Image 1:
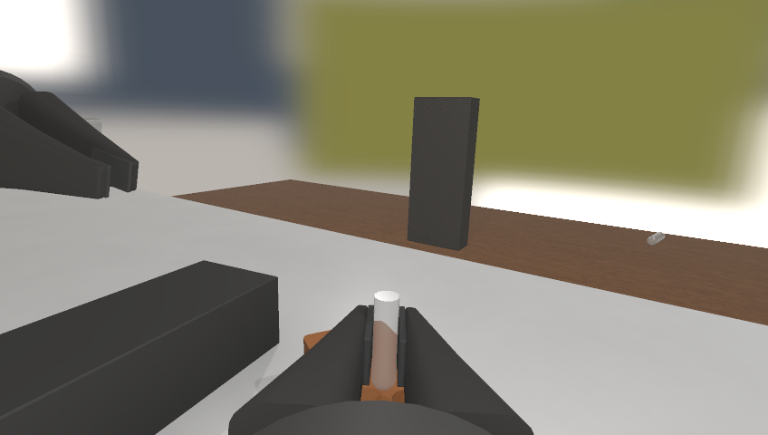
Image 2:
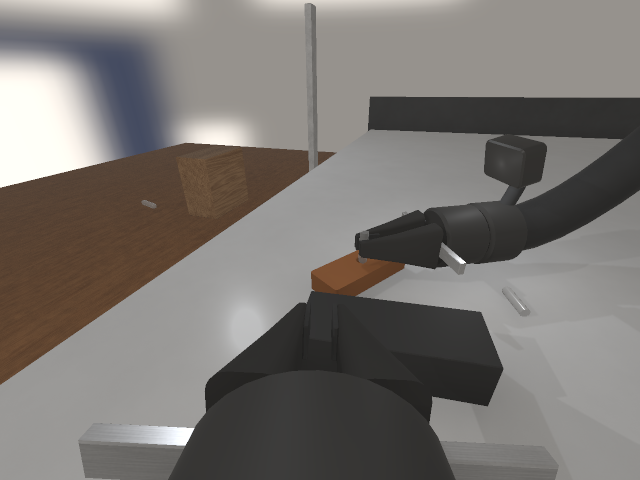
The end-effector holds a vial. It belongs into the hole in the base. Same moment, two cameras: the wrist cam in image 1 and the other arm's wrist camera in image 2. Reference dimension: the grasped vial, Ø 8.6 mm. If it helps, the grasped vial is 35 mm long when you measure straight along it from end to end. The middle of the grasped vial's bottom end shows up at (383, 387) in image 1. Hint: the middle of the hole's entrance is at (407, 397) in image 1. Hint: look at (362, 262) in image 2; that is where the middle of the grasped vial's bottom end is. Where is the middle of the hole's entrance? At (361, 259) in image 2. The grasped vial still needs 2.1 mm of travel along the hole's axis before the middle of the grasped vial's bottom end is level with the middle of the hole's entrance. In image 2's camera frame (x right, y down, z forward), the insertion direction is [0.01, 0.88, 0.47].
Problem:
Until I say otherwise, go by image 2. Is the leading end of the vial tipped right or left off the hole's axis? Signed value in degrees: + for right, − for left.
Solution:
0
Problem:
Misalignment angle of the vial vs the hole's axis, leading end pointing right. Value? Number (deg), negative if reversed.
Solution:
0
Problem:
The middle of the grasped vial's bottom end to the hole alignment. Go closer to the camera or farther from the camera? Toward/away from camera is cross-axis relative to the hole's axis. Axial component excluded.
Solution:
Farther
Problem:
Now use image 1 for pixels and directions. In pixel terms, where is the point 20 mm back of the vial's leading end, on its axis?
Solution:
(385, 336)
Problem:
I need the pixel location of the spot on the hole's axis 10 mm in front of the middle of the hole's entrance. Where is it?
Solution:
(409, 372)
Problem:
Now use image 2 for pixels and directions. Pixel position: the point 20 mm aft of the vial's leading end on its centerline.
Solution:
(363, 245)
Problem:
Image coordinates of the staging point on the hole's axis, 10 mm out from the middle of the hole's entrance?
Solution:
(362, 251)
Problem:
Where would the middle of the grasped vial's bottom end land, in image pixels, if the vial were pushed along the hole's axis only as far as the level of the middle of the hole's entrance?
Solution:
(362, 264)
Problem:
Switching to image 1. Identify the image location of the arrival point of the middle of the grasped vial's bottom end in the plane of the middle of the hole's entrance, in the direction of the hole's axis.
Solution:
(382, 392)
